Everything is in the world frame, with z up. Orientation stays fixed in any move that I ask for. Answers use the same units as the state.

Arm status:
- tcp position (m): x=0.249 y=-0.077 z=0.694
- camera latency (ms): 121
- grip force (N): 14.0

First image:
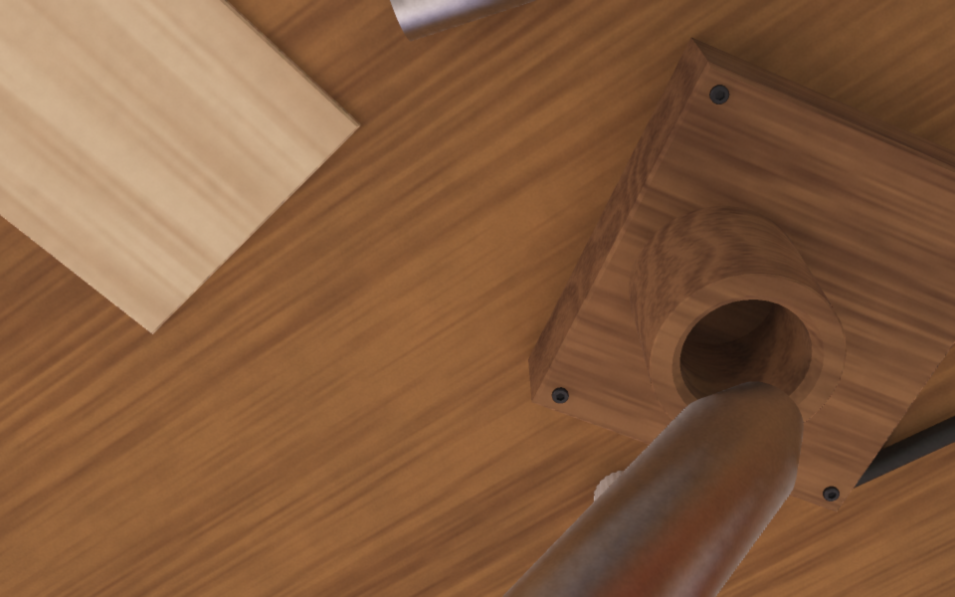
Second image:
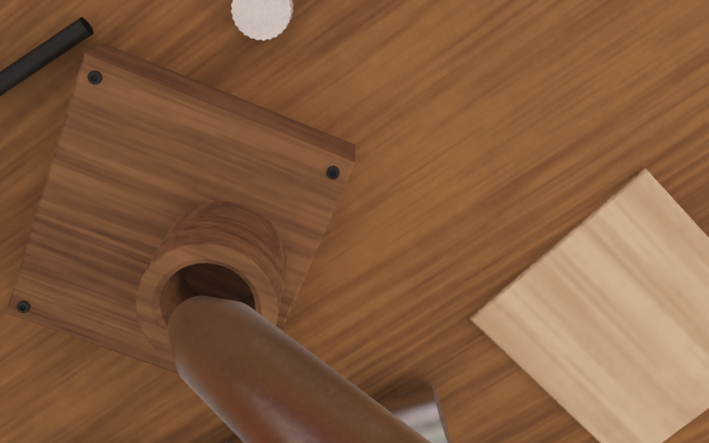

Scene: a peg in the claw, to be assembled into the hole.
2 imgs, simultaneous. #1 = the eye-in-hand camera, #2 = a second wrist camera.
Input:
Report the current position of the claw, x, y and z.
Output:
x=0.249 y=-0.077 z=0.694
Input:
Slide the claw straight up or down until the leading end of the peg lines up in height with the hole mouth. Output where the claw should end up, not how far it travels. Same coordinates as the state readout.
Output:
x=0.249 y=-0.077 z=0.678
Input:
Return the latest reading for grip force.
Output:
14.0 N
